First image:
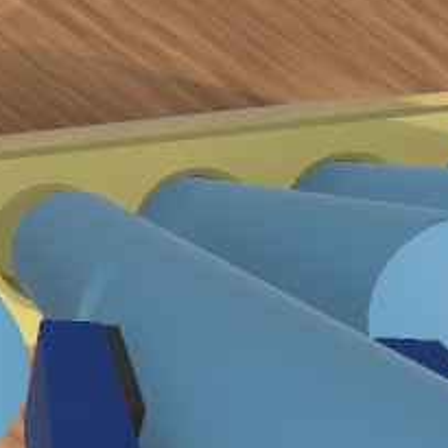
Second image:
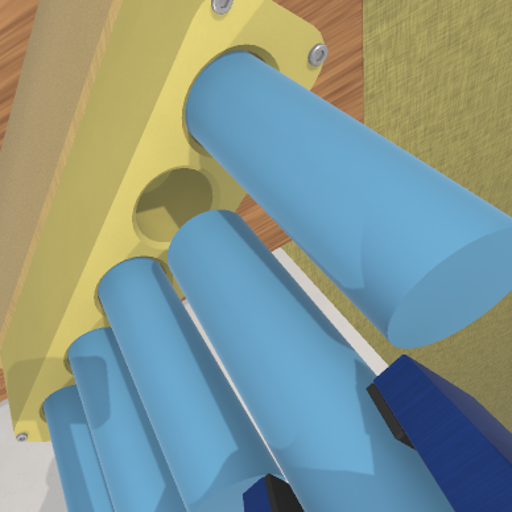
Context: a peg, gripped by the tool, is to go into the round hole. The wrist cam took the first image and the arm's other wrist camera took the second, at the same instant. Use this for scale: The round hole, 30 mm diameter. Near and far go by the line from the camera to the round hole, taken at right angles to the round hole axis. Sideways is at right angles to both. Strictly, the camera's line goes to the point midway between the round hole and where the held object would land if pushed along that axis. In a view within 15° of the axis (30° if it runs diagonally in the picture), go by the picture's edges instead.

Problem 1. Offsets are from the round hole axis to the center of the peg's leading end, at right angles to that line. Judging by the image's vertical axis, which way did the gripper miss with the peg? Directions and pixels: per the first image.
Up

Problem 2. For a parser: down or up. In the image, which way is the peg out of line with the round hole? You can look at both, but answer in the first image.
up

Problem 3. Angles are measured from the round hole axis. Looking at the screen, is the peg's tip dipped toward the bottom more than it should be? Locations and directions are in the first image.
No

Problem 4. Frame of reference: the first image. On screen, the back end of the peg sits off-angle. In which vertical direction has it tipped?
Down
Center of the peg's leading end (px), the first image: [73, 252]
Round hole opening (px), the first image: [51, 248]
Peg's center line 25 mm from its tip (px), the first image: [103, 279]
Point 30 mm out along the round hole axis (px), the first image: [81, 268]
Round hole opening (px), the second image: [176, 210]
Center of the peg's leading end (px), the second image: [208, 248]
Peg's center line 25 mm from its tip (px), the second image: [240, 295]
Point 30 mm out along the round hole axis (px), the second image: [212, 259]
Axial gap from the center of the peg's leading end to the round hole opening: 22.8 mm
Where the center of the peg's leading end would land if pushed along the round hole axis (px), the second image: [181, 212]
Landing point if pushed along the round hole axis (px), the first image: [52, 238]

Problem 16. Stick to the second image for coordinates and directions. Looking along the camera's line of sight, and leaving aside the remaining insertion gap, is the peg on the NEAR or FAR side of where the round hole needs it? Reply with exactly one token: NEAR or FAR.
FAR

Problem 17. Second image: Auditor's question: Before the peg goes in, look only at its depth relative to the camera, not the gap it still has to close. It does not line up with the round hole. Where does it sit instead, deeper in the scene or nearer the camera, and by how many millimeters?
Deeper in the scene, 2.3 mm
